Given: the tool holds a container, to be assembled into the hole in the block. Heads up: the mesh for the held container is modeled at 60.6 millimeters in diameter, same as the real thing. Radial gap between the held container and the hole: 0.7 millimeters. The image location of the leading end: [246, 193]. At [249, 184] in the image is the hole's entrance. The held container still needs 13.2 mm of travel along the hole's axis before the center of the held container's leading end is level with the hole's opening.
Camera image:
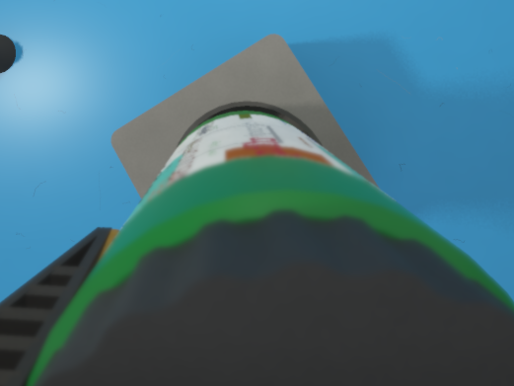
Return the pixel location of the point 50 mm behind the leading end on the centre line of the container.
[255, 253]
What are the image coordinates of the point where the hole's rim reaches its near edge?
[271, 109]
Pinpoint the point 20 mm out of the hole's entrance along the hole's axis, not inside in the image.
[244, 200]
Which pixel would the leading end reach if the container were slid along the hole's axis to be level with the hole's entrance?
[249, 183]
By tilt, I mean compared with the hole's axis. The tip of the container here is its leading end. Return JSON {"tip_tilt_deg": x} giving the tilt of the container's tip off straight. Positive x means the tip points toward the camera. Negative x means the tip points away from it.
{"tip_tilt_deg": -3.1}
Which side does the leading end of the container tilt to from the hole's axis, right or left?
Left
